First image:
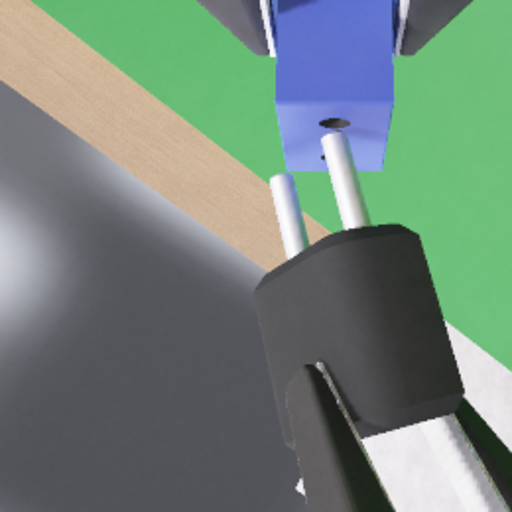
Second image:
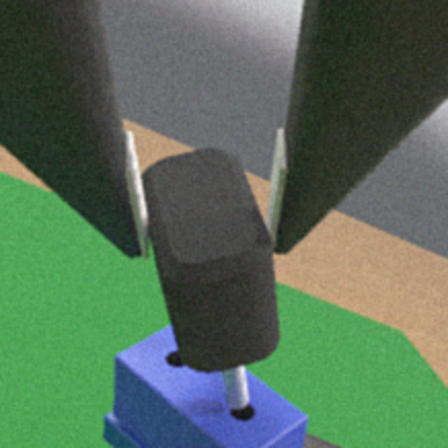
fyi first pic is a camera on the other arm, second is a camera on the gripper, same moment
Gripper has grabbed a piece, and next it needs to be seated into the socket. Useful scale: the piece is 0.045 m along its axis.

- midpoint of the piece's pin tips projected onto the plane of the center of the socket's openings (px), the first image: (306,142)
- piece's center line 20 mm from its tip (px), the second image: (216,299)
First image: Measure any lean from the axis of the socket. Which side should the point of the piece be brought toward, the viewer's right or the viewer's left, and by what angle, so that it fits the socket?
The viewer's right, 14°
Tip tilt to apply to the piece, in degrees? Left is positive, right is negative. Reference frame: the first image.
-14°
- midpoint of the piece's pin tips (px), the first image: (305,156)
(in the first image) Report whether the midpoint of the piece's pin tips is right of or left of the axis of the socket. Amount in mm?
5 mm left
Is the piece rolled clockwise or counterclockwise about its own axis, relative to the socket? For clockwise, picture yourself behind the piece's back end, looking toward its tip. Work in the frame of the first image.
clockwise
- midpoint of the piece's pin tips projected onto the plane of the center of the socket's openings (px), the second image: (224,372)
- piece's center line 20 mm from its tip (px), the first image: (334,270)
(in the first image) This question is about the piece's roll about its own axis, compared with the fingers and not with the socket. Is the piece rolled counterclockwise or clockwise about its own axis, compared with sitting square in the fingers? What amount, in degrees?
12° counterclockwise
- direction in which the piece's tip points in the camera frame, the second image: [0.11, 0.71, 0.69]
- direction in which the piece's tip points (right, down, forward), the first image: [-0.25, -0.88, 0.40]
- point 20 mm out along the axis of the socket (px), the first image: (334,258)
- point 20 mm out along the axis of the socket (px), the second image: (216,307)
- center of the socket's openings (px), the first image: (334,141)
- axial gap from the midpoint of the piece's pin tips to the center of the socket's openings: 2 mm
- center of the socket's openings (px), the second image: (208,384)
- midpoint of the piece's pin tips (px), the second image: (225,363)
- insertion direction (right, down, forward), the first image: [0.00, -0.91, 0.41]
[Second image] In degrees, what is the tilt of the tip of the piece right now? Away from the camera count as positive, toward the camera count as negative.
+11°
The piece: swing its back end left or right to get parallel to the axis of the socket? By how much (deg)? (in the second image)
9° right
